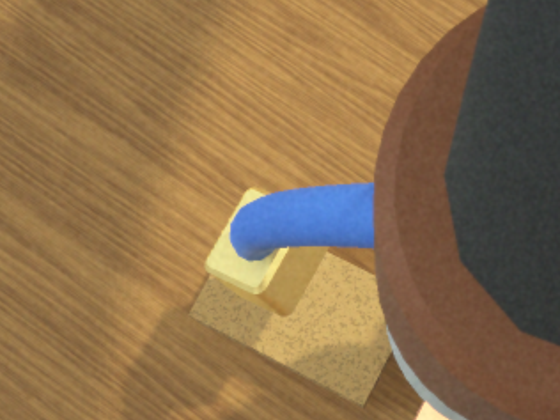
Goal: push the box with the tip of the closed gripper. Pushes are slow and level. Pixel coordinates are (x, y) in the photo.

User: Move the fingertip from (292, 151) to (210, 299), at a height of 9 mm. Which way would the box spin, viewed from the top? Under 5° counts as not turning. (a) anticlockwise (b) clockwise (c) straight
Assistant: a
